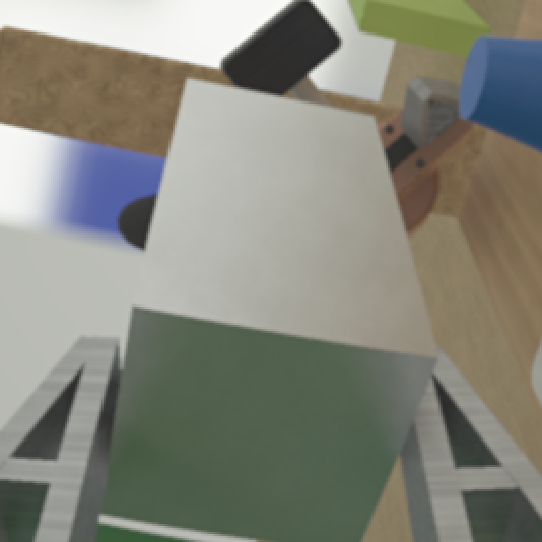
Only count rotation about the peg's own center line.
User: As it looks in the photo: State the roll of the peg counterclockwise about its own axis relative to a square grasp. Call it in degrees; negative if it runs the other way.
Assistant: -11

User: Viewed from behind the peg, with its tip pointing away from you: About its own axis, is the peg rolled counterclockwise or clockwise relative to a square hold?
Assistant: clockwise
